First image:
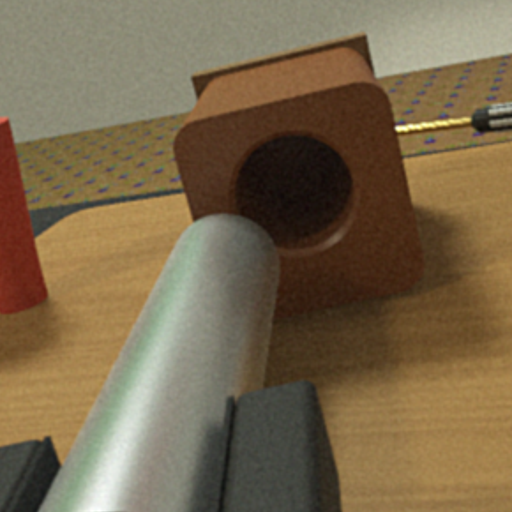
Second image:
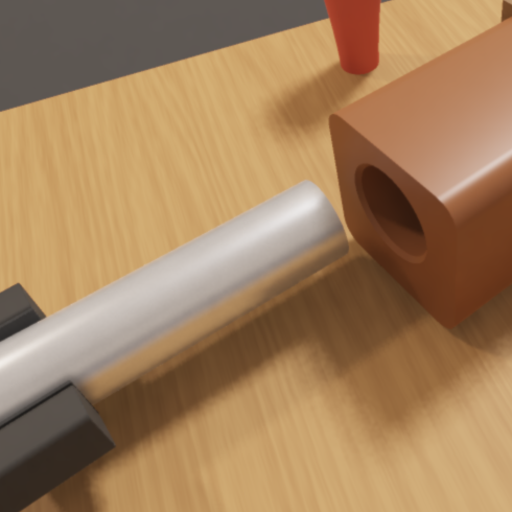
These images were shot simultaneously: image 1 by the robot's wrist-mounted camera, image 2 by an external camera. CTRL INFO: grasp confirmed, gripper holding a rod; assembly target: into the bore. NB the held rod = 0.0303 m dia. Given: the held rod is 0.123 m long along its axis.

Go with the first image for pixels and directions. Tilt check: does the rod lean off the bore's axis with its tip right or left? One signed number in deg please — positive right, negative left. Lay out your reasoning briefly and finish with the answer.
Tip at [226, 265]
50 mm back along its center line: [198, 350]
If it were straight, that would be at [207, 349]
The difference has a component of 9.0 px left
At about 4.54 px/mm, that's 9.0 / 4.54 = 2.0 mm
Its rear end leans asin(2.0 / 50) = 2° that way, so its tip points right
Answer: 2
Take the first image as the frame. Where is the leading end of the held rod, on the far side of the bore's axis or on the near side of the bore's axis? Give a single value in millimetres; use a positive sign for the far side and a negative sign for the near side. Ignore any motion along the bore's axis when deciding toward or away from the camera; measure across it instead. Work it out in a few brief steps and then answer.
The first image: tip at [226, 265], bore at [294, 194]
The second image: tip at [324, 217], bore at [389, 214]
Let g be the gap along the axis, d the offset away from the first image's camera, and s the offset to the right in the first image
s ≈ -16.9 mm
In the first image it looks 19.6 mm out along the axis: 0.29 g + 0.95 d + 0.12 s = 19.6
In the second image it looks 19.9 mm out along the axis: 0.93 g + 0.36 d - 0.1 s = 19.9
Solving: g = 12.2 mm, d = 19.0 mm
Answer: 19.0
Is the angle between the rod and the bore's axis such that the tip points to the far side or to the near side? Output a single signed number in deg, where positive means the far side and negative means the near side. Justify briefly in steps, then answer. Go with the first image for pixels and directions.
If it were straight, the rod would be seen about 22° from end-on
It's seen about 23° from end-on
Its rear end leans 23 - 22 = 1° to the far side, so its tip points to the near side
Answer: -1
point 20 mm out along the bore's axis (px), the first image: [294, 216]
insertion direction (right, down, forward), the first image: [-0.01, -0.27, 0.96]
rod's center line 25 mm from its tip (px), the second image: [263, 252]
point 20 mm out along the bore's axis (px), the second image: [340, 245]
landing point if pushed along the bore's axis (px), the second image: [352, 201]
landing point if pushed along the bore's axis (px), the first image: [229, 249]
